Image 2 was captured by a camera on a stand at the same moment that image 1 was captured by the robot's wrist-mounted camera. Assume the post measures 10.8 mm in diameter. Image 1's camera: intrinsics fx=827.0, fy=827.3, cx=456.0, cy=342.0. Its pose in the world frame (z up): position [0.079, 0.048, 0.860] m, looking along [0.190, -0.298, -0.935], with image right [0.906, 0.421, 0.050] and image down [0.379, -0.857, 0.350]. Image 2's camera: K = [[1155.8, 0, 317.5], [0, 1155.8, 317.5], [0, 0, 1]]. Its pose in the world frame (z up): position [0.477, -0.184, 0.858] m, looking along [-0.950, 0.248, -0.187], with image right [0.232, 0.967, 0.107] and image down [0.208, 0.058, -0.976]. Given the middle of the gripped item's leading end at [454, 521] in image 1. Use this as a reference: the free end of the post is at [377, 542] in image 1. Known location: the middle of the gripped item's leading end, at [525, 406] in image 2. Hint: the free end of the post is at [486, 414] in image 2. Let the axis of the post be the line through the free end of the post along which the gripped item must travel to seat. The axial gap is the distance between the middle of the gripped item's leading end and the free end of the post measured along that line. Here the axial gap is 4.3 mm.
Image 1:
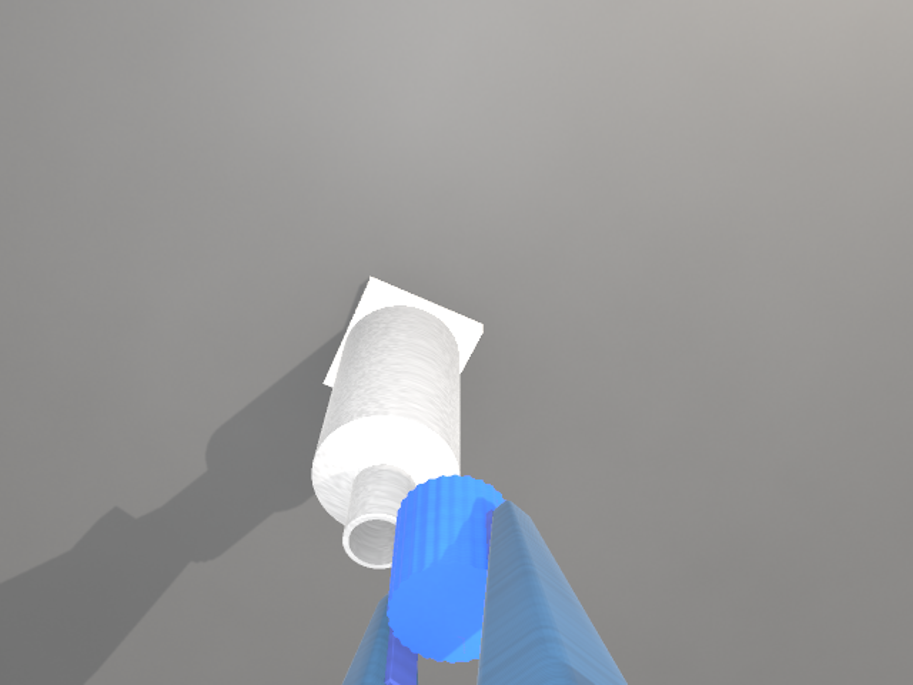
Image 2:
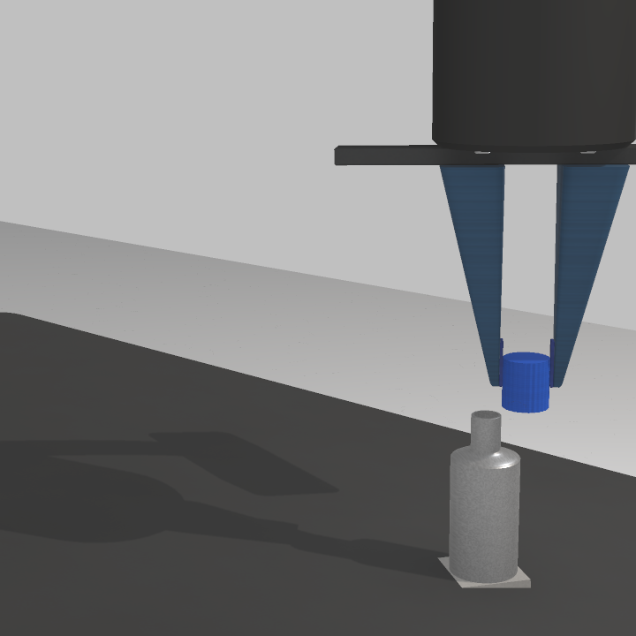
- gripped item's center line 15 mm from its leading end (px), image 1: [453, 598]
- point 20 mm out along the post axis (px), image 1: [364, 645]
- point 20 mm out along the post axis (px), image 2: [487, 360]
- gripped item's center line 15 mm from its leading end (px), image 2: [526, 365]
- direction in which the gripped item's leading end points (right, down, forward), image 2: [0.01, 0.98, 0.22]
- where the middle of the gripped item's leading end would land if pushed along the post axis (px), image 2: [524, 417]
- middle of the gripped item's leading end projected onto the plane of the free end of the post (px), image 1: [454, 503]

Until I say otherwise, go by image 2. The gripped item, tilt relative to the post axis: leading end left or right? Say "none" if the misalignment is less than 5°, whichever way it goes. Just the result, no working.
none

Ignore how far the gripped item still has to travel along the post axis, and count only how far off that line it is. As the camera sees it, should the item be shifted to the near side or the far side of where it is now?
the far side
